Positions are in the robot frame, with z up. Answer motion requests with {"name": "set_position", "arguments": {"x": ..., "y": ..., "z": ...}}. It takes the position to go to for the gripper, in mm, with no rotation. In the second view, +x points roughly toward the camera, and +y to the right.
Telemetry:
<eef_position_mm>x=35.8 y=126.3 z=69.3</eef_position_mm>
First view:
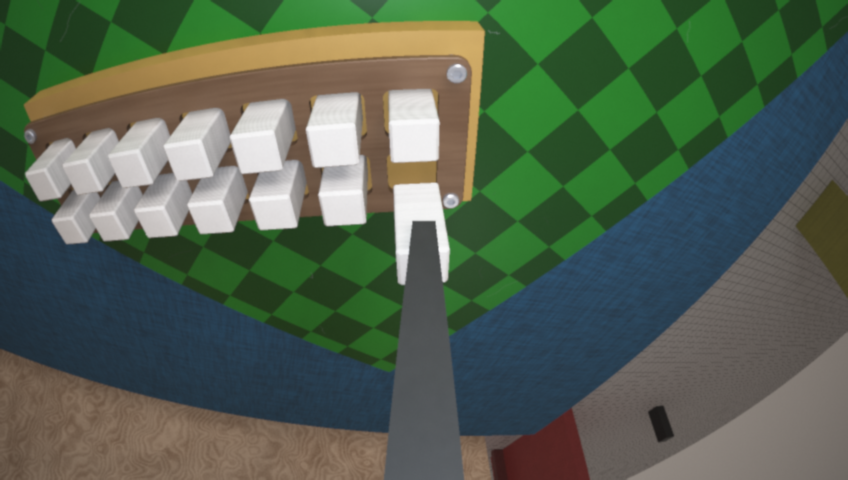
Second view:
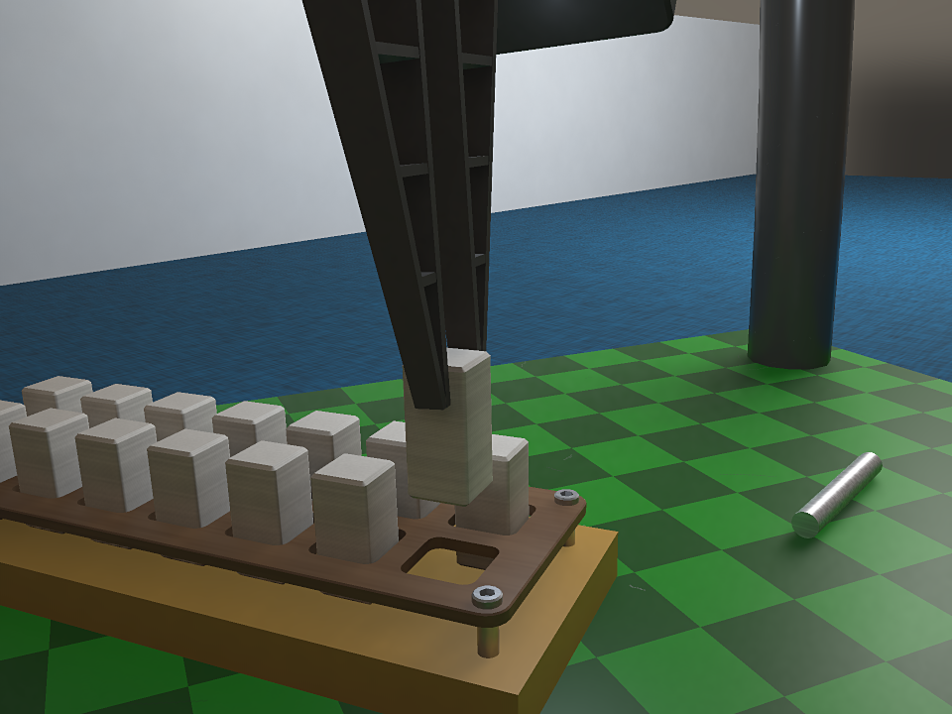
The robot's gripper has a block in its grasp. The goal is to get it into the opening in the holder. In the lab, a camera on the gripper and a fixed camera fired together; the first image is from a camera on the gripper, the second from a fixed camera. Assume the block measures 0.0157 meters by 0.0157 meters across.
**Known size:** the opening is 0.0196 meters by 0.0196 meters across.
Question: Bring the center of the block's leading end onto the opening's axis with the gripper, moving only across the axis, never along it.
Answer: {"name": "set_position", "arguments": {"x": 36.4, "y": 125.6, "z": 69.3}}

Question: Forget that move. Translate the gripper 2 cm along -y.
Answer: {"name": "set_position", "arguments": {"x": 35.8, "y": 106.3, "z": 69.3}}
